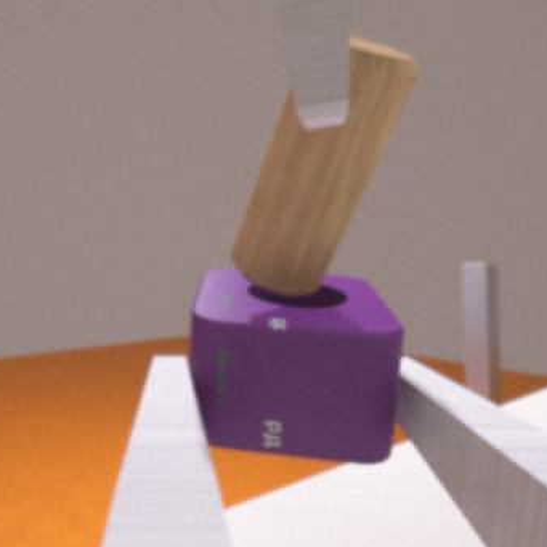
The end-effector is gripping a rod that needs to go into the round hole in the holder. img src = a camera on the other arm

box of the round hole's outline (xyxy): [247, 279, 348, 308]
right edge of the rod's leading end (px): (308, 285)
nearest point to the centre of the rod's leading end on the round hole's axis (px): (297, 275)
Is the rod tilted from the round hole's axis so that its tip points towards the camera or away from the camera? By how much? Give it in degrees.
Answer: 15° away
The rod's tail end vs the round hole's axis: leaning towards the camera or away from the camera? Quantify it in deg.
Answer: 15° towards
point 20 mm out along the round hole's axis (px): (301, 202)
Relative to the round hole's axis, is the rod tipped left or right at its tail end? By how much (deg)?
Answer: 17° right
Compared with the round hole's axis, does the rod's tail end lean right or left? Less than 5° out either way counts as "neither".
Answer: right
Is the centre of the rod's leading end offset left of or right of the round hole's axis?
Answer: left
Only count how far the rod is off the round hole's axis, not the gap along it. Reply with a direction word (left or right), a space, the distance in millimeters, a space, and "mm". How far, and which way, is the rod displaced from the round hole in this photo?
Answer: left 5 mm
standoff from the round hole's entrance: 0.004 m
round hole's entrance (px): (296, 292)
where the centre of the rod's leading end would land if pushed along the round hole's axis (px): (271, 290)
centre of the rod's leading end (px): (272, 273)
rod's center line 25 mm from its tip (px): (313, 172)
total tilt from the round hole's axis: 22°
